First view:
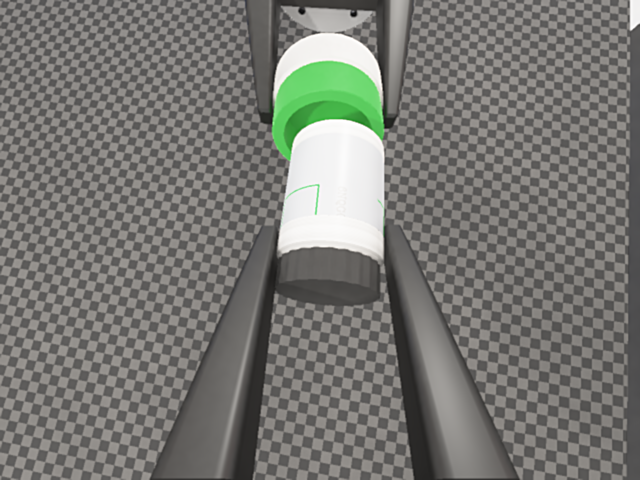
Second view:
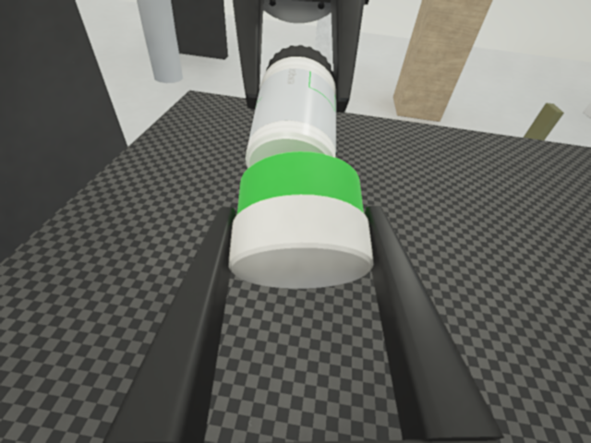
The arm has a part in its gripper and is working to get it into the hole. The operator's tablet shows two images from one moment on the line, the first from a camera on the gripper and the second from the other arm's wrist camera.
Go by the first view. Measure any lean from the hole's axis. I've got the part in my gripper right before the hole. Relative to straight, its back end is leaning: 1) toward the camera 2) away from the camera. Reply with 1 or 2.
2

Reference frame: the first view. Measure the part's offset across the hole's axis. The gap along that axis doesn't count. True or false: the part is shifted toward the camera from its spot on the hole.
True

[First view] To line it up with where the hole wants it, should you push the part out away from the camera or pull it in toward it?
Push out

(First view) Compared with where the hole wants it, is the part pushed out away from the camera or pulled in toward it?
Pulled in

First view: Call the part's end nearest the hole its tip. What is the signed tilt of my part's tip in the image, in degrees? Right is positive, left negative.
5°

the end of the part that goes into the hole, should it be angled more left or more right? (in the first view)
left

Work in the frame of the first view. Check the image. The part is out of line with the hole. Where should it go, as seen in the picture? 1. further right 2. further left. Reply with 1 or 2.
2
